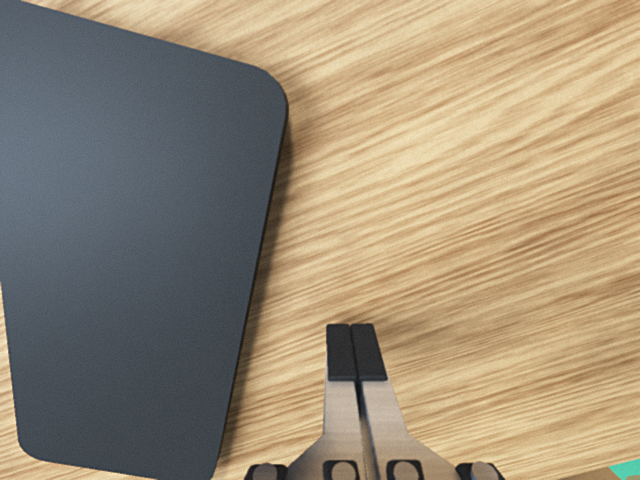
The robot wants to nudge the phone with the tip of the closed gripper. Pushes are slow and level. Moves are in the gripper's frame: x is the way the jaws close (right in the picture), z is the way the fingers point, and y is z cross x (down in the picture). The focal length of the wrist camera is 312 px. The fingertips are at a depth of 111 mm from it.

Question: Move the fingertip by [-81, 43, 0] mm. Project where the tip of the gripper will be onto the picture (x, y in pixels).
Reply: [146, 432]

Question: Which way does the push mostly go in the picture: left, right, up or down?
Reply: left

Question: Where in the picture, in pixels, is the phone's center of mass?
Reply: [133, 302]

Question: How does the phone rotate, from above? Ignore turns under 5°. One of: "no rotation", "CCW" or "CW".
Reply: CW

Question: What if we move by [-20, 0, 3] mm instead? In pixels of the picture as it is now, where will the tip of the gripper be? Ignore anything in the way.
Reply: [293, 338]

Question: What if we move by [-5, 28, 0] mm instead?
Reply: [334, 403]
